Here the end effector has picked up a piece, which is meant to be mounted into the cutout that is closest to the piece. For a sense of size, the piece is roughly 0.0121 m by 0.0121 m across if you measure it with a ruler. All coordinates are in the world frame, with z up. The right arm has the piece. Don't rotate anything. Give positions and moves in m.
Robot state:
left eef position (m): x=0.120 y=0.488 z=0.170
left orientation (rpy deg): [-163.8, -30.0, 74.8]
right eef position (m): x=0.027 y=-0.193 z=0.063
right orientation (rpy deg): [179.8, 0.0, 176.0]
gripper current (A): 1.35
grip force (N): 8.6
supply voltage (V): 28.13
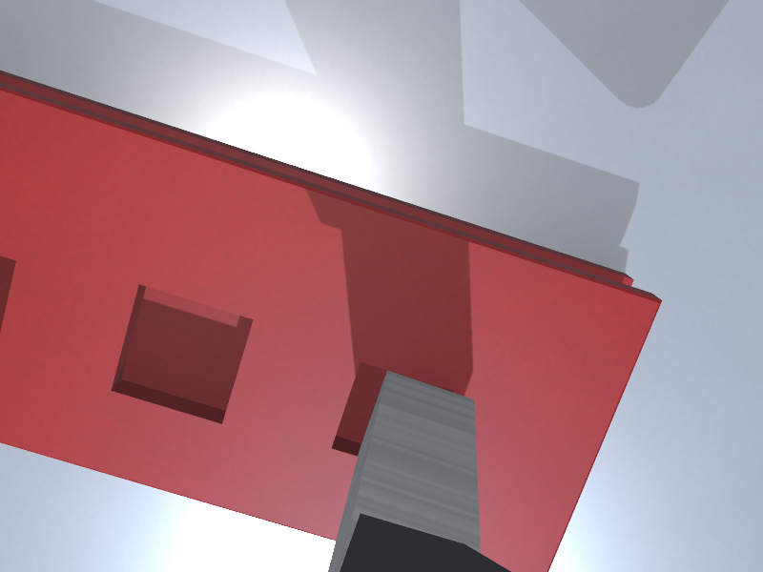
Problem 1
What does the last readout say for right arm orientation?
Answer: [179.8, 0.0, 176.0]
